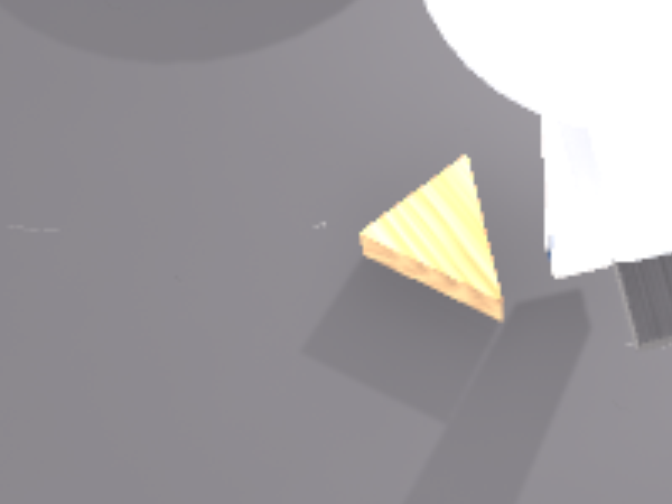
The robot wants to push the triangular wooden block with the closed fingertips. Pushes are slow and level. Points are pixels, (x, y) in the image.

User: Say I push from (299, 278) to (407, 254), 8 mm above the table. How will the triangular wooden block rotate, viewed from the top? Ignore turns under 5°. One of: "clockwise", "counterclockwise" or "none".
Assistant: clockwise
